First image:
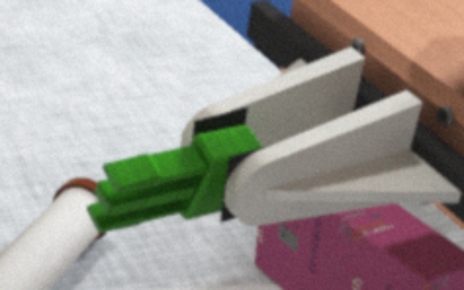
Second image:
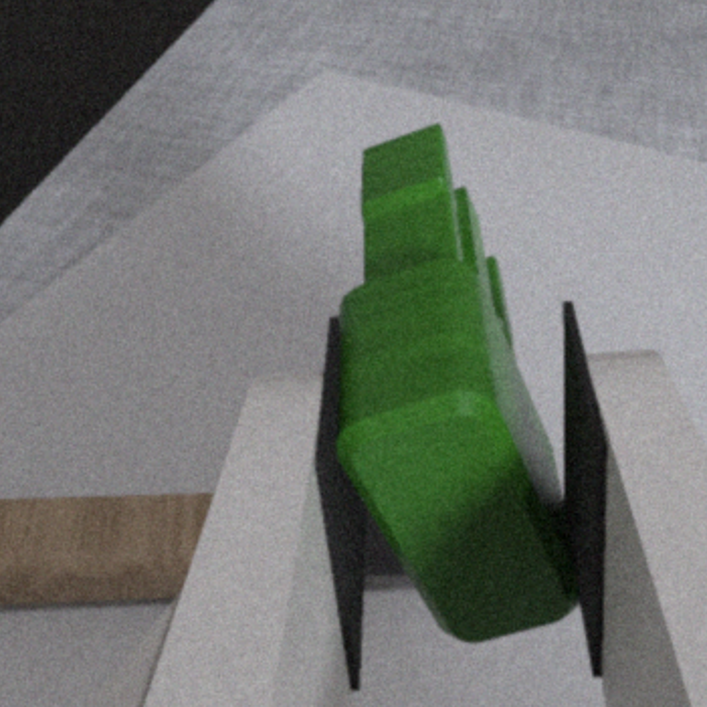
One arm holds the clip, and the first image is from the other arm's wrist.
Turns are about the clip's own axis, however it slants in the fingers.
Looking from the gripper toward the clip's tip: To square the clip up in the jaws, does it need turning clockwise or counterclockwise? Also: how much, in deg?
Clockwise, 17°
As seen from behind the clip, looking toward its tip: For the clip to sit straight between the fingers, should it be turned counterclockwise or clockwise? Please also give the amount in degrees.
Clockwise, 17°
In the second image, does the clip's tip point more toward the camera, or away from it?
Away
